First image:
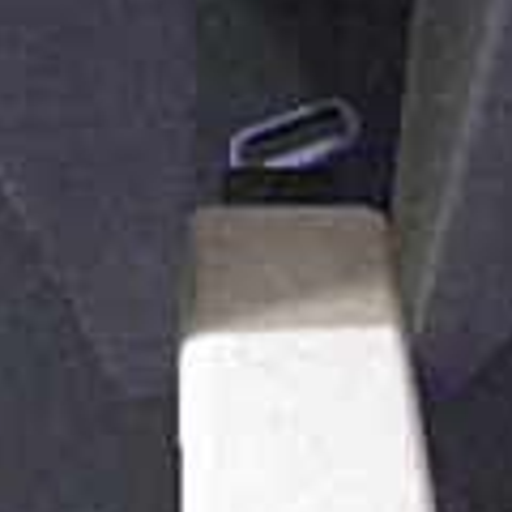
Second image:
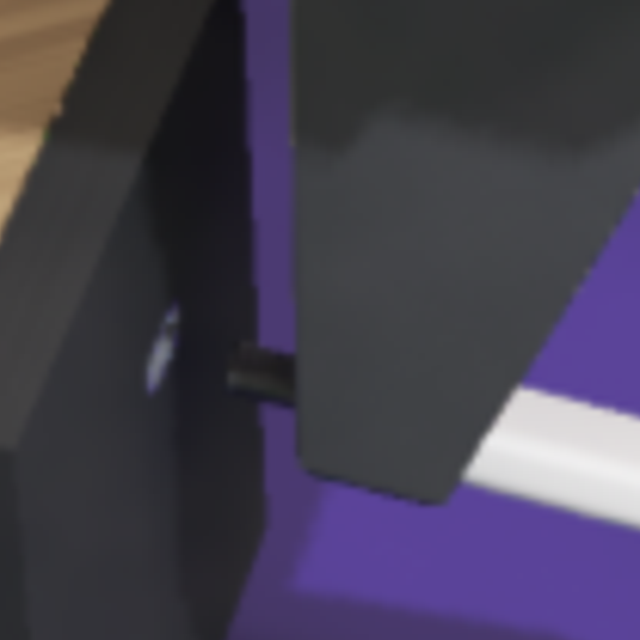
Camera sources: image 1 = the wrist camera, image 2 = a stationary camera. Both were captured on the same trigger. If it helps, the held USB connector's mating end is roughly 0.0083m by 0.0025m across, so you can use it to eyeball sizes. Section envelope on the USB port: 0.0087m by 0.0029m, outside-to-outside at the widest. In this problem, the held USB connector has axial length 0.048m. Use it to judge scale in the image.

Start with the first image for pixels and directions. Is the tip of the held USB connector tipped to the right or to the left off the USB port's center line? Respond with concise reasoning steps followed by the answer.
Tip at (278,180)
30 mm back along its center line: (303,472)
If it were straight, that would be at (242,393)
The difference has a component of 74.7 px to the right
At about 17.38 px/mm, that's 74.7 / 17.38 = 4.3 mm
Its back end leans asin(4.3 / 30) = 8° that way, so its tip points to the left
So: Left
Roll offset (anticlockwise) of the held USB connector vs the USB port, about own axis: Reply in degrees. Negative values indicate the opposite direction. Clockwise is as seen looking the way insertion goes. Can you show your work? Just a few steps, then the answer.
Across its tip, its midline runs from (220,179) to (336,180)
Matched to the USB port, that would run from (224,200) to (334,159)
So it's rolled about 24° clockwise
So: -24
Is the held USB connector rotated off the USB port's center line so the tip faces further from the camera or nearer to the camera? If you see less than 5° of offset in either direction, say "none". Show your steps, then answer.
Tip at (278,180)
30 mm back along its center line: (303,472)
If it were straight, that would be at (242,393)
The difference has a component of 75.7 px further from the camera
At about 15.16 px/mm, that's 75.7 / 15.16 = 5.0 mm
Its back end leans asin(5.0 / 30) = 10° that way, so its tip points nearer to the camera
So: Nearer
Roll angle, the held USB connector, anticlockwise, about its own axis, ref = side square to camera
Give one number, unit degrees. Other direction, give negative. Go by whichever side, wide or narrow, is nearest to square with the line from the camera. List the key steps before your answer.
Across its tip, its midline runs from (220,179) to (336,180)
Square to the camera, that would run from (221,187) to (336,172)
So it's rolled about 9° clockwise
So: -9
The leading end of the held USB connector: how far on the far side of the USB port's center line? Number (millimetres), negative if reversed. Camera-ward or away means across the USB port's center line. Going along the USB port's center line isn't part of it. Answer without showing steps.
0.8
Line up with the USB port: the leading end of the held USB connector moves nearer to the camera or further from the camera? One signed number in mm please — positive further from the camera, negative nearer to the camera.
-0.8
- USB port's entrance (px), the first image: (292,139)
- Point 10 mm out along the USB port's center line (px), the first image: (284,195)
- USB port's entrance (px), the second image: (163,346)
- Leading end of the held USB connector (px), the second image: (229,365)
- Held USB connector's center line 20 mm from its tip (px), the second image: (470,429)
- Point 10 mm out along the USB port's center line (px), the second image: (284,361)
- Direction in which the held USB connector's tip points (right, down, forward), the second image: [-0.96, -0.26, -0.05]
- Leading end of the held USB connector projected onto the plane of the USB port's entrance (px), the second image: (161,356)
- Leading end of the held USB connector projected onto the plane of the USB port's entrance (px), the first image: (283,149)
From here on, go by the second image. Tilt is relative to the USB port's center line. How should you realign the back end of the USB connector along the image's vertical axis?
Tilt it up
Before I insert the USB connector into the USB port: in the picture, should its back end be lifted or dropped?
Lifted
